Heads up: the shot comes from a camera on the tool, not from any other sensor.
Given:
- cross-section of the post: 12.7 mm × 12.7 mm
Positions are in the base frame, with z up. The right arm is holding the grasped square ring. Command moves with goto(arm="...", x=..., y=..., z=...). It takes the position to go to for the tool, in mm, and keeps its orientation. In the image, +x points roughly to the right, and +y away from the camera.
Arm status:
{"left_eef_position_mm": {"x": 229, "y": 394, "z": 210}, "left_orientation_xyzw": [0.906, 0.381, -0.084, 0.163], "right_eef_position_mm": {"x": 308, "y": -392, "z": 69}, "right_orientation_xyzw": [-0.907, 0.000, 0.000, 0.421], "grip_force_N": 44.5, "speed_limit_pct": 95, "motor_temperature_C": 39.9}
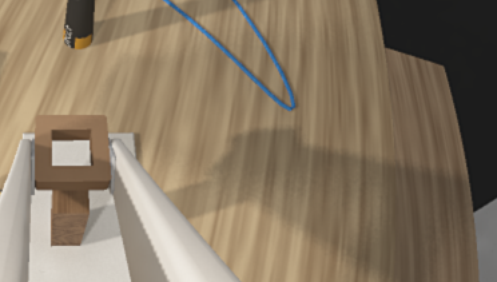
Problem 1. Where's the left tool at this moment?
{"x": 229, "y": 394, "z": 210}
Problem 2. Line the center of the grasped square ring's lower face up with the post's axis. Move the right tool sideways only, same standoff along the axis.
goto(arm="right", x=308, y=-402, z=69)
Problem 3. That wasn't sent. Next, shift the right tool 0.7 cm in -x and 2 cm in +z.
goto(arm="right", x=301, y=-392, z=89)
